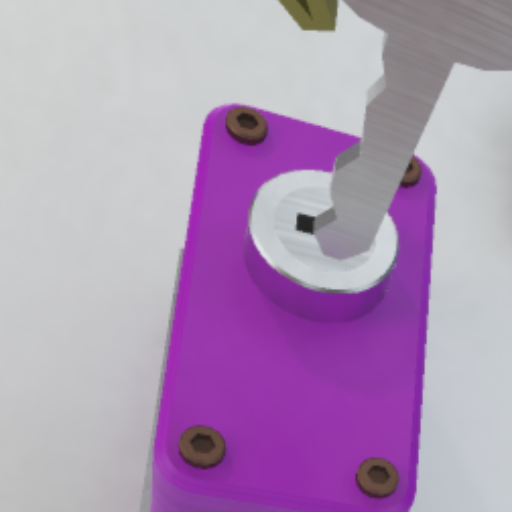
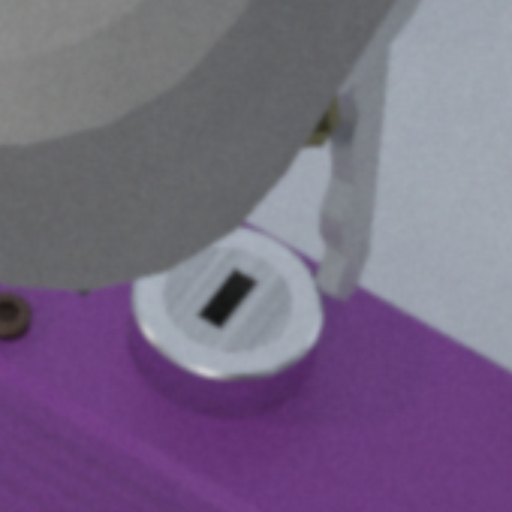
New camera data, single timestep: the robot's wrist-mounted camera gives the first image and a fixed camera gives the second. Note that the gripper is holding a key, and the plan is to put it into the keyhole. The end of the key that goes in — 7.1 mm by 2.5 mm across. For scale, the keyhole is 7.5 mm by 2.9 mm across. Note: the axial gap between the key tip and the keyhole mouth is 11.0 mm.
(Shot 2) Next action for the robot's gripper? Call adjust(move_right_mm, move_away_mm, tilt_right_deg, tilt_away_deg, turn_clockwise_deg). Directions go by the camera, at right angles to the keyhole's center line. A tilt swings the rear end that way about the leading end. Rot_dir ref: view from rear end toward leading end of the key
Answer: adjust(-10.6, 4.2, 4, -9, 0)
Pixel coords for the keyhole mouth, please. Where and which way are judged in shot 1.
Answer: (326, 229)
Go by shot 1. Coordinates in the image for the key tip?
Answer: (332, 250)
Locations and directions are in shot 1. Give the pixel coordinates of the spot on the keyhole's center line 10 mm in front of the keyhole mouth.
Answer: (337, 179)
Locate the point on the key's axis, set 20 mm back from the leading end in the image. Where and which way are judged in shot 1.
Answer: (384, 128)
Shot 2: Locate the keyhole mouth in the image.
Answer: (227, 298)
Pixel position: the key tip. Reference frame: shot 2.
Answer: (338, 290)
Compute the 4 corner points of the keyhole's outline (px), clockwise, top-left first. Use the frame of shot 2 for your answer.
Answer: (234, 268), (259, 282), (220, 330), (196, 315)
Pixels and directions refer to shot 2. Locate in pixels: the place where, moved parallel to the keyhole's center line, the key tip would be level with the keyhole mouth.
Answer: (326, 353)
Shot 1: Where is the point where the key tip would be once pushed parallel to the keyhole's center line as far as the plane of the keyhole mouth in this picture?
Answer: (320, 301)
